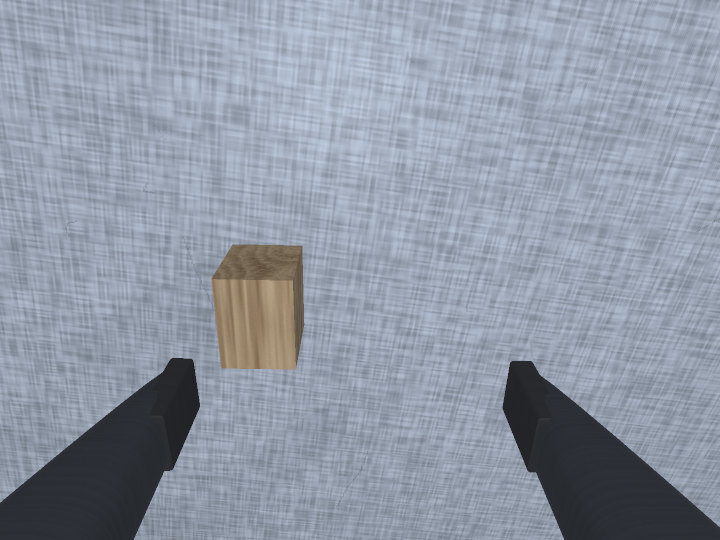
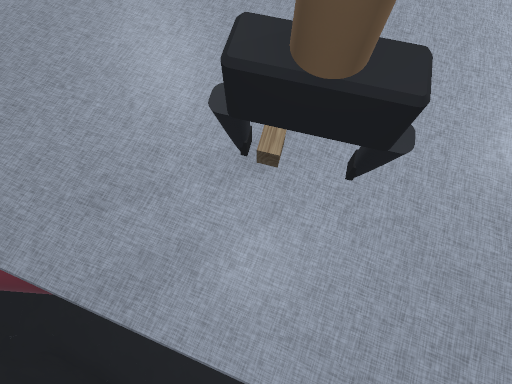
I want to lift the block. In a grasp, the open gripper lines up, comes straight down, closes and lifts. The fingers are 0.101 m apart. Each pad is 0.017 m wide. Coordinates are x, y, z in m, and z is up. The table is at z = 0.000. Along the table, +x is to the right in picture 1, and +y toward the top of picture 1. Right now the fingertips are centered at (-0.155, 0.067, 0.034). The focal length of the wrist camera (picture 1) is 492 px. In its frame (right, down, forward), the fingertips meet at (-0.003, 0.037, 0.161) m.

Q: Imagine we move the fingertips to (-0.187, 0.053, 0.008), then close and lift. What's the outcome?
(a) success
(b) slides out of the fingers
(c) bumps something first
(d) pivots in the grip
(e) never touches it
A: e

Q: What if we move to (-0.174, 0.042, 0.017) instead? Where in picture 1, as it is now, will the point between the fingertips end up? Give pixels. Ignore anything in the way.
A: (301, 410)

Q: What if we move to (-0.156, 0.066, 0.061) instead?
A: (346, 448)
